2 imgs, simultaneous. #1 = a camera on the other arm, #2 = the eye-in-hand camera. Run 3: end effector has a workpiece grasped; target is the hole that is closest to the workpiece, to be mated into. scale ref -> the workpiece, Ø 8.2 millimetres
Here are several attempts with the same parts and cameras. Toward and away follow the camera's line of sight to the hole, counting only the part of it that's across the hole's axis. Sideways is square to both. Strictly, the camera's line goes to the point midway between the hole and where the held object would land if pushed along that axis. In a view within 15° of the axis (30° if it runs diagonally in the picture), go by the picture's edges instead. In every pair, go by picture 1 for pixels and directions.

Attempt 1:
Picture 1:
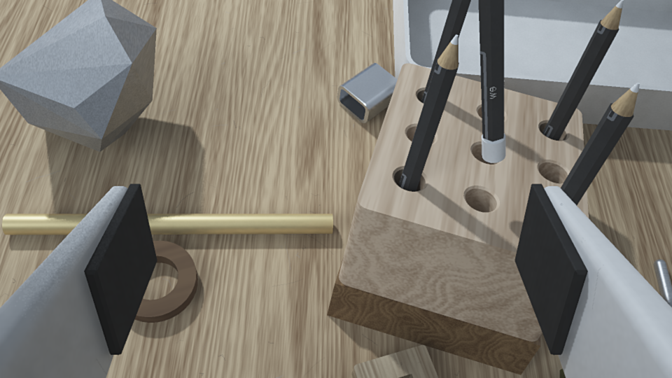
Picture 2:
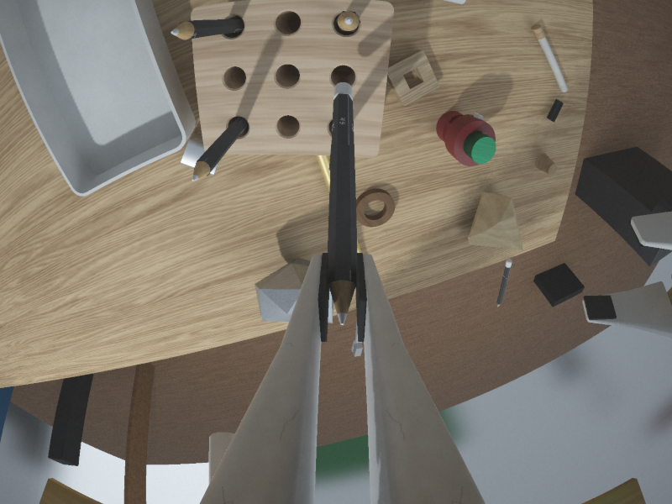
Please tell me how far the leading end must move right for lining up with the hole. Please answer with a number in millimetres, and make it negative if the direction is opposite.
2.3
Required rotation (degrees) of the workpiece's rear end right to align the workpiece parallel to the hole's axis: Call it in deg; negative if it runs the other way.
19
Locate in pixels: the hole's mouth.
[481, 198]
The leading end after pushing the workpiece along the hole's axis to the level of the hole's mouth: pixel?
[475, 197]
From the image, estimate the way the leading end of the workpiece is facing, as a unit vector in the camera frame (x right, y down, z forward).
[0.19, 0.73, 0.65]
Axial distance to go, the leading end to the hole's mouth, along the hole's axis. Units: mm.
21.2 mm

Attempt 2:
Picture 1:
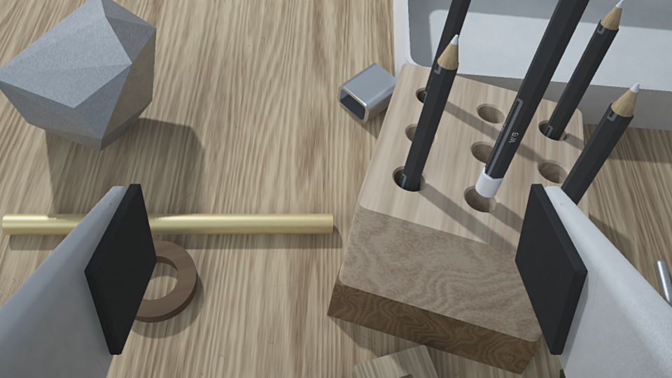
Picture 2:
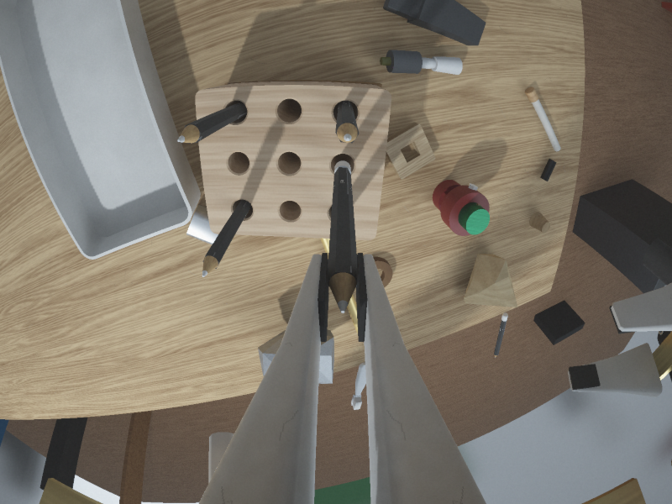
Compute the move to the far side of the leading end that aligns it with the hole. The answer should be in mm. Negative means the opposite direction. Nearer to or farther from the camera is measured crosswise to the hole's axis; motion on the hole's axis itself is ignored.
0.0
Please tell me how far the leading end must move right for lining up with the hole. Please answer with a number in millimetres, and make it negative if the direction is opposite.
0.0
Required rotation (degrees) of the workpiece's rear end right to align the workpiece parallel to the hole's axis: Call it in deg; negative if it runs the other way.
0
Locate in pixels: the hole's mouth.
[481, 198]
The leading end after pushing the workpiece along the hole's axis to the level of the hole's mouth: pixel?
[481, 198]
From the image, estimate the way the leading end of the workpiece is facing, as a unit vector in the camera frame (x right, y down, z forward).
[-0.14, 0.69, 0.71]
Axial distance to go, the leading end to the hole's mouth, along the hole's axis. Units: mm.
4.2 mm

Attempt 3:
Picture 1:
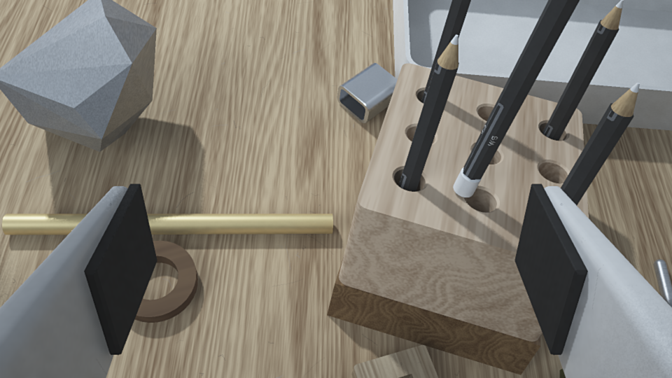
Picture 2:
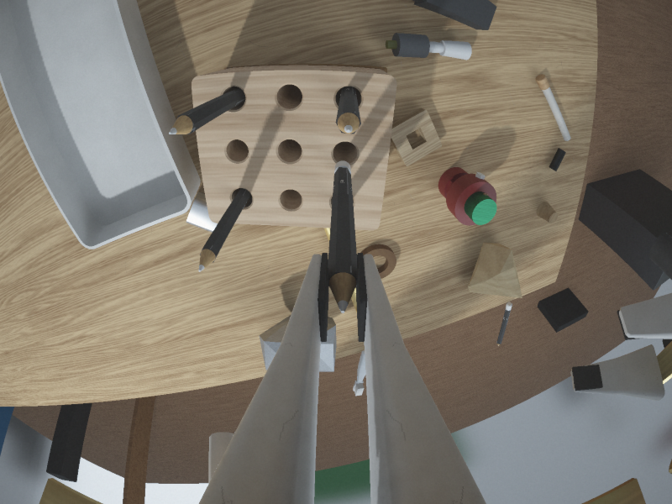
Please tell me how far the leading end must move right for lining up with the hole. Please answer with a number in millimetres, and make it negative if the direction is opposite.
7.9
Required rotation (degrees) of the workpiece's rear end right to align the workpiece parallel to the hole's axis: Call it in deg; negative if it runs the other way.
-4
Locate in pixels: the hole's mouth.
[481, 198]
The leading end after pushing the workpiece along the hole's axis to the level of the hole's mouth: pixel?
[462, 191]
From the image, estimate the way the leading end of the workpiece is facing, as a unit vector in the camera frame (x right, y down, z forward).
[-0.19, 0.66, 0.72]
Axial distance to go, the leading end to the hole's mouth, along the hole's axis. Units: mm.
0.3 mm
